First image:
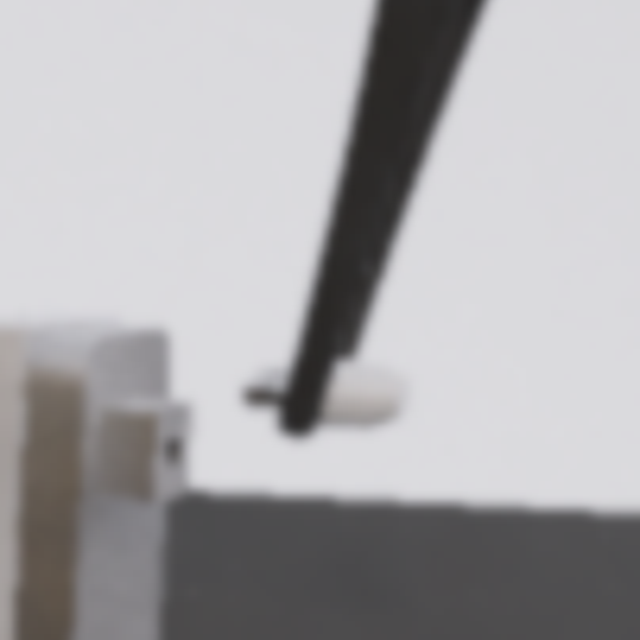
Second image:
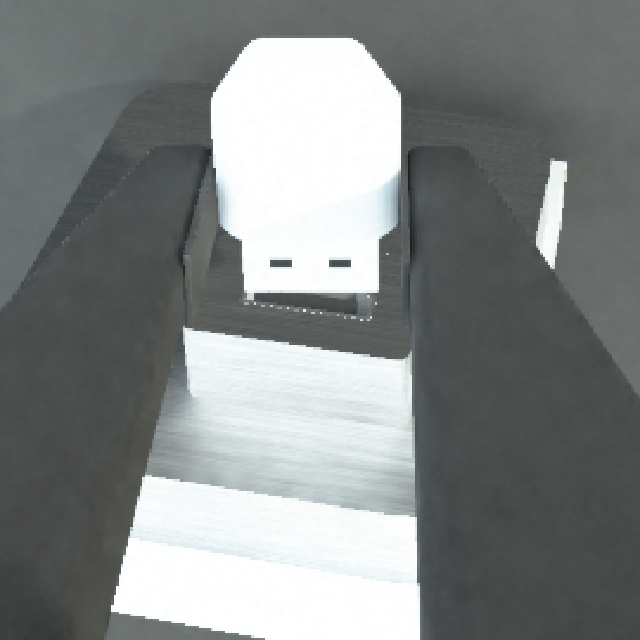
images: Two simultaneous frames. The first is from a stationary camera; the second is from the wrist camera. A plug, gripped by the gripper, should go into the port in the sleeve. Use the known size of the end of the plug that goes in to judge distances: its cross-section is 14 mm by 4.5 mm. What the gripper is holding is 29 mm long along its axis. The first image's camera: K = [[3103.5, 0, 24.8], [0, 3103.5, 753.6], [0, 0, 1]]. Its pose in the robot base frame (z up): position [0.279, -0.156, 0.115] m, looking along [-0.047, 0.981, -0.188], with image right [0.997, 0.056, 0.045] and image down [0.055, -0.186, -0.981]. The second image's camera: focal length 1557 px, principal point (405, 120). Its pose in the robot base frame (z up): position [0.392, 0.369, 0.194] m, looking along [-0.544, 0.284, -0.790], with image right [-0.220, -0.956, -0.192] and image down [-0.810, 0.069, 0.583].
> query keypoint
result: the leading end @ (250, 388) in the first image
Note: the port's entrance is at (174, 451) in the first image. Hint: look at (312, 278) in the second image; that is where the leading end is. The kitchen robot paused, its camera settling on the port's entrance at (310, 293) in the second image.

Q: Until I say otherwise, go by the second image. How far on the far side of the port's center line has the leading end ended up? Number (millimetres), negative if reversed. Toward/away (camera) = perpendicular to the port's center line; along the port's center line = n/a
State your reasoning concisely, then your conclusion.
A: The second image: leading end at (312, 278), port at (310, 293)
The first image: leading end at (250, 388), port at (174, 451)
Let g be the gap along the axis, d the offset away from the second image's camera, and s the offset to the right in the second image
s ≈ 0.2 mm
In the second image it looks 1.5 mm out along the axis: 0.73 g + 0.68 d = 1.5
In the first image it looks -12.7 mm across the axis (down is positive): 0.94 d + 0.35 s = -12.7
Solving: g = 14.7 mm, d = -13.6 mm
Final answer: -13.6
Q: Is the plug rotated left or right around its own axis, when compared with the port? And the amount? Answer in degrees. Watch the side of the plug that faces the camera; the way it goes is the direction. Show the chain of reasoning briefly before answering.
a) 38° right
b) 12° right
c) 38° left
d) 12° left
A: Across its leading end, its midline runs from (246, 278) to (377, 278)
Matched to the port, that would run from (248, 269) to (376, 287)
So it's rolled about 12° right
Final answer: b
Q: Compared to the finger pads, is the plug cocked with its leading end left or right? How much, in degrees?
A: 0°
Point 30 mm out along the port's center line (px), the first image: (329, 462)
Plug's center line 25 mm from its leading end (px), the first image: (382, 397)
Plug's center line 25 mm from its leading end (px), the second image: (305, 88)
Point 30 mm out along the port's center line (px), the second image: (303, 89)
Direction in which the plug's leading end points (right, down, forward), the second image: [-0.01, 0.80, 0.60]
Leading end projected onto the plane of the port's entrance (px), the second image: (315, 376)
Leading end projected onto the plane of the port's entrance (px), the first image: (173, 383)
